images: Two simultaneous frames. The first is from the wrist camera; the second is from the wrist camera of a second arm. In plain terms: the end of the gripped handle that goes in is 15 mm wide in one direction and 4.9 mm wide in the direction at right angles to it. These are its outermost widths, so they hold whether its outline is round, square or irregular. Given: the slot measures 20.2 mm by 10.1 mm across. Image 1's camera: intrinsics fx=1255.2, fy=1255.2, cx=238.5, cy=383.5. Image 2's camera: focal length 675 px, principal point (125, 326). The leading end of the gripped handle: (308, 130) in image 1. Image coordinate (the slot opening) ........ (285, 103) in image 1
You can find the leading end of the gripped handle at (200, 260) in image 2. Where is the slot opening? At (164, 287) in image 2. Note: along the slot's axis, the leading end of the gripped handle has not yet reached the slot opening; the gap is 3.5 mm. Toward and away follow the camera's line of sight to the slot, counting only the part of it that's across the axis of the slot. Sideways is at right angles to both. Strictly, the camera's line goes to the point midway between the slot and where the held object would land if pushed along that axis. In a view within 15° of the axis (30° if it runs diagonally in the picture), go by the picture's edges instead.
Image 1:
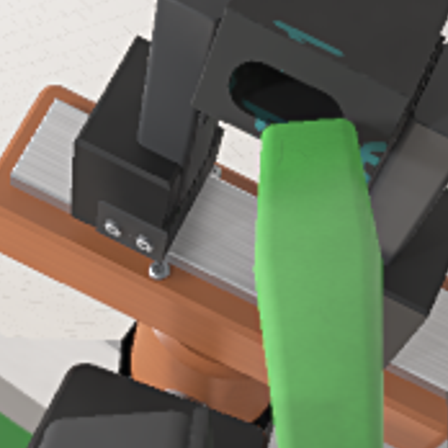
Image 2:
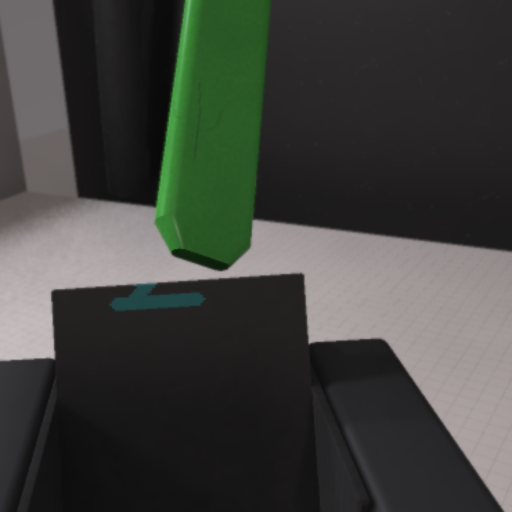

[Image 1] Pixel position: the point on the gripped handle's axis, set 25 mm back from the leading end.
(311, 175)

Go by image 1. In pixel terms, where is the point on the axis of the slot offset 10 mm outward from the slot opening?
(267, 133)

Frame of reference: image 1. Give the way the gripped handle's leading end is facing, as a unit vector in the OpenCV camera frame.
[0.03, -0.44, 0.90]

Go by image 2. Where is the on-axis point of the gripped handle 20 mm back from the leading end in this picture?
(213, 142)

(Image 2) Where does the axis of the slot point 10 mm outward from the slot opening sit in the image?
(160, 217)

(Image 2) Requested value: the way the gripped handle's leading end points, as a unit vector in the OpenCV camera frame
[-0.14, 0.93, -0.35]

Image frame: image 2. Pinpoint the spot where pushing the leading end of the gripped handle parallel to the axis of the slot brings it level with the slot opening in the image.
(202, 285)

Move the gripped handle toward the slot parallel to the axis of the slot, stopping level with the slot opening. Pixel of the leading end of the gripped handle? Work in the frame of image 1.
(313, 119)

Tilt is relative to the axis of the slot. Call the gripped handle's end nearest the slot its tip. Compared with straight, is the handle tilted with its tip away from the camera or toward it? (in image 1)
It's tilted with its tip away from the camera.

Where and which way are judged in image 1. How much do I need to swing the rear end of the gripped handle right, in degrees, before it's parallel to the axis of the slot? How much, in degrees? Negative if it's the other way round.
-8

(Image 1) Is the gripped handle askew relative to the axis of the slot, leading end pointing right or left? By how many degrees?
8° left

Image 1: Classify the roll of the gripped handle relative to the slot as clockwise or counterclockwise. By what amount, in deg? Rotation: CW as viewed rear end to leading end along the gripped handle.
27° counterclockwise

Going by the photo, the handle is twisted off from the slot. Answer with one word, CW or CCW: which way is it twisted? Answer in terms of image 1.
CCW

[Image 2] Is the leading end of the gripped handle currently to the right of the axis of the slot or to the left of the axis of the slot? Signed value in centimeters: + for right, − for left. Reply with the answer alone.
0.53

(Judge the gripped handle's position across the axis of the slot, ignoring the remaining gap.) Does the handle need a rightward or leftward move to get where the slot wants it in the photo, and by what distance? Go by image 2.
Leftward, 5.3 mm
